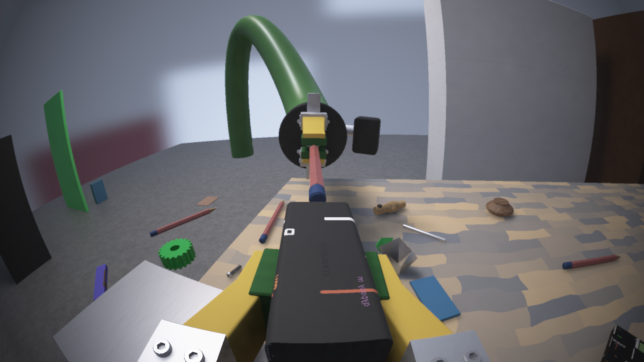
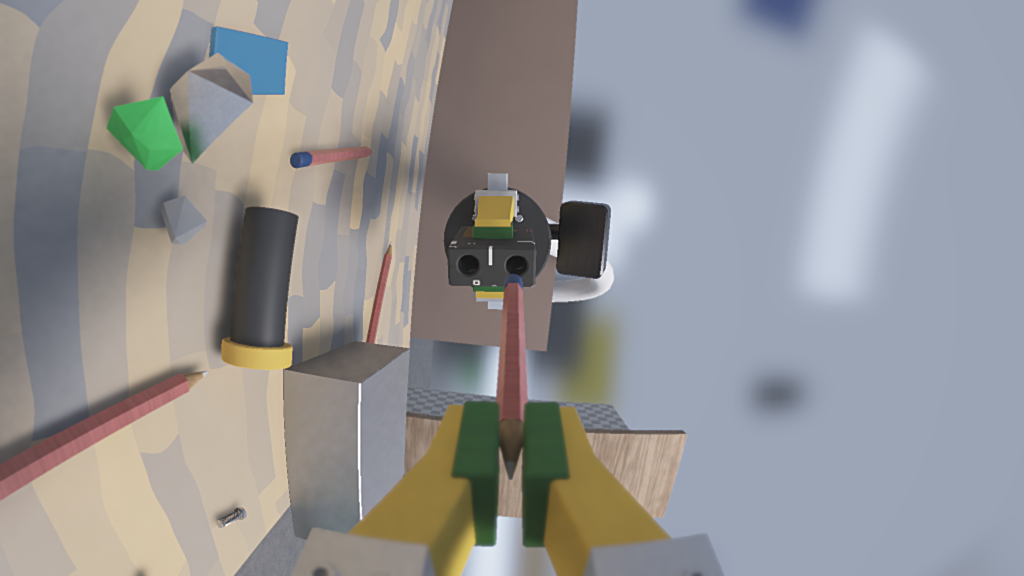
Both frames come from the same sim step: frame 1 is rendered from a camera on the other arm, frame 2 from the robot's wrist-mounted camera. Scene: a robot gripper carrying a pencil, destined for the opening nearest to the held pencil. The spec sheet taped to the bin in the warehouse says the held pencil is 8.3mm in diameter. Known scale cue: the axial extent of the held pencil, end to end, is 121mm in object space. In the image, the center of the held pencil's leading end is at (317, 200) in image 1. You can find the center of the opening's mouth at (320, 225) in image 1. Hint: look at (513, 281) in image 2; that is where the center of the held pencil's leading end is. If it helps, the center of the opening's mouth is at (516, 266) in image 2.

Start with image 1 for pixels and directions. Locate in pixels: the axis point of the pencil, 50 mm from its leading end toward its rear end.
(315, 168)

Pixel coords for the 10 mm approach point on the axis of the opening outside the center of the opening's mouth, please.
(319, 213)

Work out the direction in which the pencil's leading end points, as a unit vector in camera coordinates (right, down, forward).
[0.05, 0.34, -0.94]

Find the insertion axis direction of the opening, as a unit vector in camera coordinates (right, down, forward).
[0.05, 0.34, -0.94]

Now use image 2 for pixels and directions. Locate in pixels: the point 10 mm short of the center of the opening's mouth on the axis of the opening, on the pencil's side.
(516, 271)

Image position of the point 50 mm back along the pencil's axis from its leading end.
(512, 327)

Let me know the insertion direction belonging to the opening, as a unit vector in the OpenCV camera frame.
[0.01, -0.34, 0.94]

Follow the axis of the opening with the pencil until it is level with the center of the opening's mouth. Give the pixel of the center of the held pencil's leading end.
(513, 266)

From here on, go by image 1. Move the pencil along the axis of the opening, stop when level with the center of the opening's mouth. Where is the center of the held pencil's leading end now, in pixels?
(320, 229)

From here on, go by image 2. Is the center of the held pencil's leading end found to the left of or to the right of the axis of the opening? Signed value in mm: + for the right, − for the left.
-1.5

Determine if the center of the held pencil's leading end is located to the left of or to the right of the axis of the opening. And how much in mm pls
Left, 1.5 mm

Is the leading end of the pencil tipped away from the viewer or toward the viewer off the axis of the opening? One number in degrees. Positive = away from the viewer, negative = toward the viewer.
0

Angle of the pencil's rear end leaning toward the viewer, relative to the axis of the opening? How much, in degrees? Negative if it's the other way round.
0

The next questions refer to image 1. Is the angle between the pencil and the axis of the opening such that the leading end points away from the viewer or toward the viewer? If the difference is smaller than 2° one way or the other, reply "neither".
neither
